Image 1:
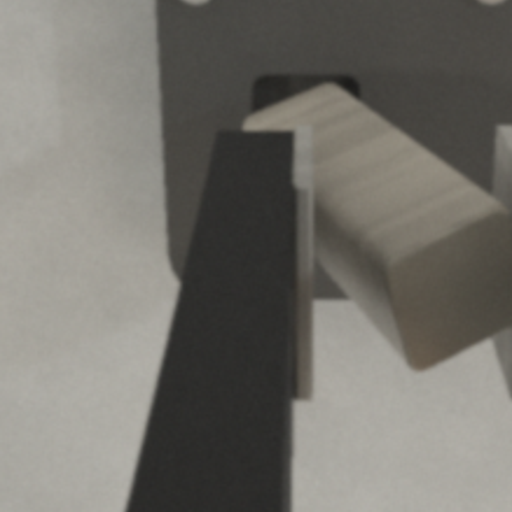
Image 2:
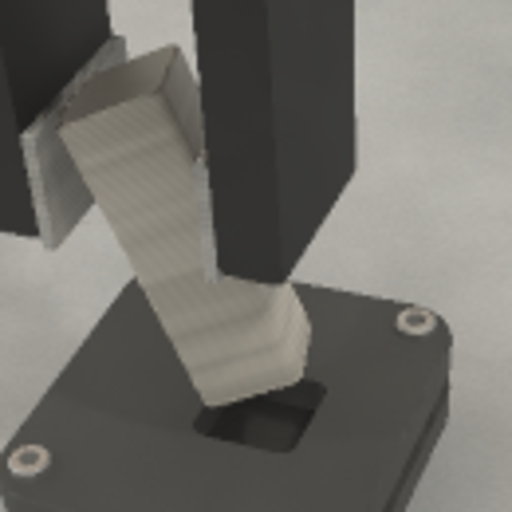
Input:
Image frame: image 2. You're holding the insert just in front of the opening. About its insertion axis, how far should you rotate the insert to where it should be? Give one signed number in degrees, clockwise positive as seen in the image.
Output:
+17°

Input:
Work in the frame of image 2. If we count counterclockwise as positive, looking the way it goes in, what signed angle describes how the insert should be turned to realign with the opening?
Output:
-17°

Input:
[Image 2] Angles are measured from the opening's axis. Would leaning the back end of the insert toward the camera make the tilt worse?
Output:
No

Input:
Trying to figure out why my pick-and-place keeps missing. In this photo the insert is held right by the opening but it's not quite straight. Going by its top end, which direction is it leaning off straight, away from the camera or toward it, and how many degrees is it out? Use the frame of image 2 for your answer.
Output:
Away from the camera, 9°

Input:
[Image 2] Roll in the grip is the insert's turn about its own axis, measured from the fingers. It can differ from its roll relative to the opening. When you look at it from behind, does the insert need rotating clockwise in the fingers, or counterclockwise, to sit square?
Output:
clockwise

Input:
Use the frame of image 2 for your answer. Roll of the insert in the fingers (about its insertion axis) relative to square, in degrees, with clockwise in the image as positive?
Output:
-17°

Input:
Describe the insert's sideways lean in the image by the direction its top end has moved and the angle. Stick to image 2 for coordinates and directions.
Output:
Left, 19°
